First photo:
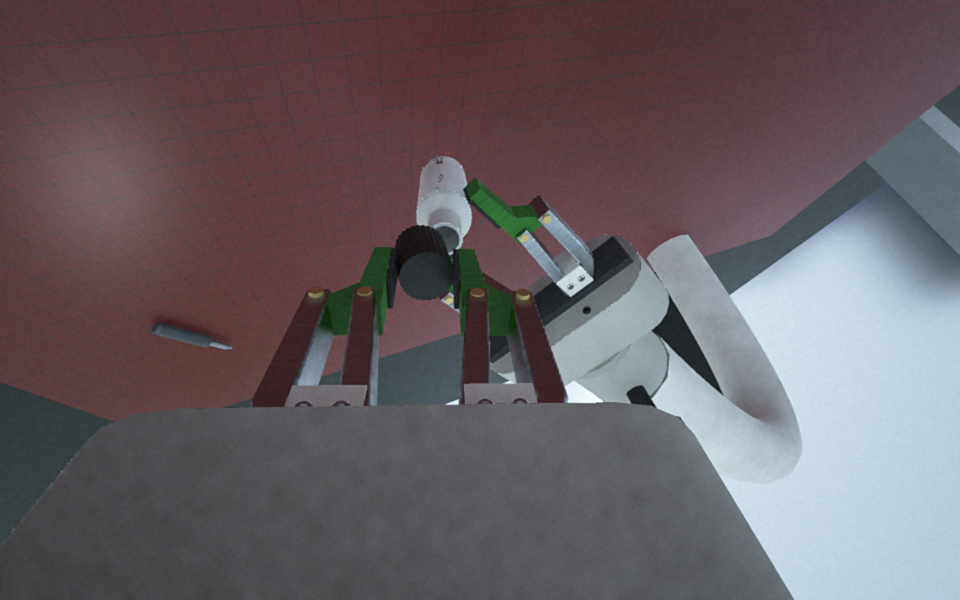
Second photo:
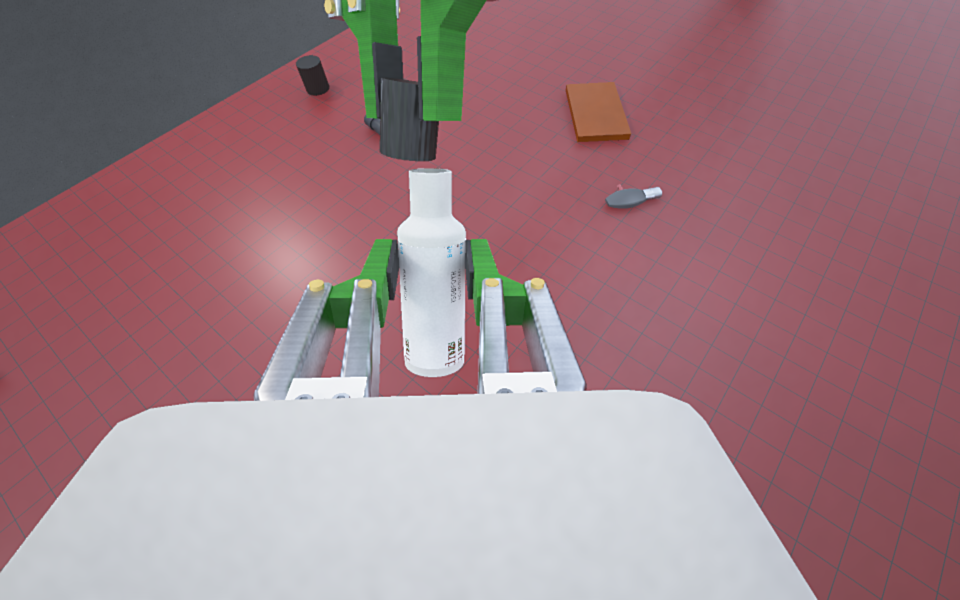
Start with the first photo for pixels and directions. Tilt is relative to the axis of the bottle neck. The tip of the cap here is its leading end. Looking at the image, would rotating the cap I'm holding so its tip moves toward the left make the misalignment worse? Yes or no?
Yes
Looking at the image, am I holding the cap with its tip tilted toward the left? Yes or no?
Yes
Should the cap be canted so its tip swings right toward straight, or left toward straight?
Right
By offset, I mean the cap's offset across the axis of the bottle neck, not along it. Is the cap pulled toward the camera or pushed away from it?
pushed
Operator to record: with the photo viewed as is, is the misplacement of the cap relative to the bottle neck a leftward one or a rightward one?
Leftward
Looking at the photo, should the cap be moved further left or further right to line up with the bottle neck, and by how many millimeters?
Further right, 10.5 mm
